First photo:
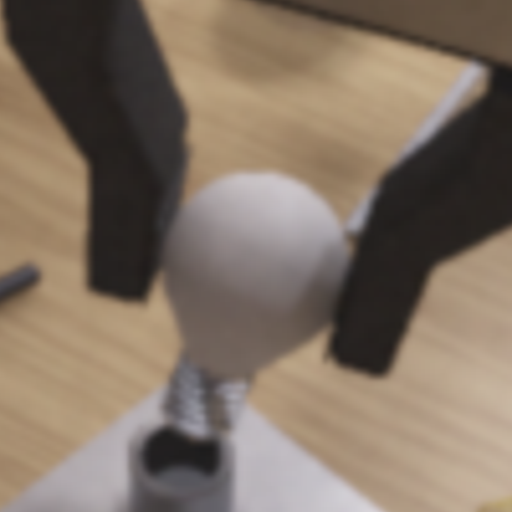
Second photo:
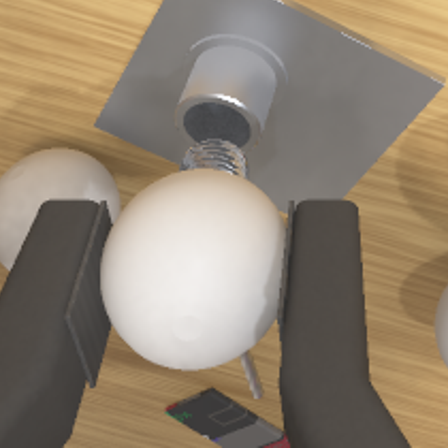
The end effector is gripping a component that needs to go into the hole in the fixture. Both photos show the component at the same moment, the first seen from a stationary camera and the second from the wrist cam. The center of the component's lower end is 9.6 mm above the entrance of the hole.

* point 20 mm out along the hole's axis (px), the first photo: (181, 371)
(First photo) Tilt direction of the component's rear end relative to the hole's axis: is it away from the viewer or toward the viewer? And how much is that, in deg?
17° away
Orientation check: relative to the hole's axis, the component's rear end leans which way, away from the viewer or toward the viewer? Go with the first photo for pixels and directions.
away
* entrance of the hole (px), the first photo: (181, 454)
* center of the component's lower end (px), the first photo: (196, 417)
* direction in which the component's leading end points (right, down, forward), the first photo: [-0.27, 0.78, 0.57]
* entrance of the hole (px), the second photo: (217, 127)
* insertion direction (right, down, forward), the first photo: [0.04, 0.61, 0.79]
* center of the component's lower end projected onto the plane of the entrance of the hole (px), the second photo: (228, 127)
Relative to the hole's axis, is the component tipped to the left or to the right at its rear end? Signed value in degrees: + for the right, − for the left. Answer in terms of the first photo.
17
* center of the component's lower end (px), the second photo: (214, 168)
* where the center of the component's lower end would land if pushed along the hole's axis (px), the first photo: (196, 456)
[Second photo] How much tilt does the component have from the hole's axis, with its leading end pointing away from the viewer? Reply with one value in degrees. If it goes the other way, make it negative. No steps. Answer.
23
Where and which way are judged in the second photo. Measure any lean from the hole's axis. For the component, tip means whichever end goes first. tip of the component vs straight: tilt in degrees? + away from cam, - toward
+23°
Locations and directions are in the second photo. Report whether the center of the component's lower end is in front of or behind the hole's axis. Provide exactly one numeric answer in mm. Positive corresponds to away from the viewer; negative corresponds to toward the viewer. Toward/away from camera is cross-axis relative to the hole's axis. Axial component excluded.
-0.9
